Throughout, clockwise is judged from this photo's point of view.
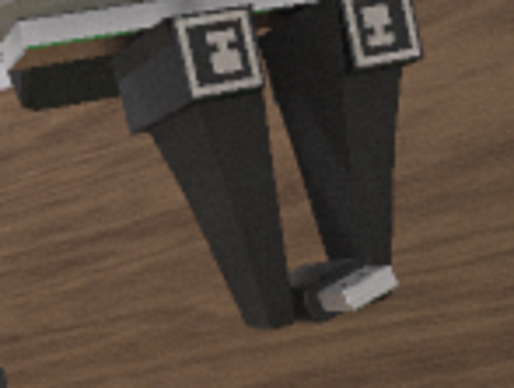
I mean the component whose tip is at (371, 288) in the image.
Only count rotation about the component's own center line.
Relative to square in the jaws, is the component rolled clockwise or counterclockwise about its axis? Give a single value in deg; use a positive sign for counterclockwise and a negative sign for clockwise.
13
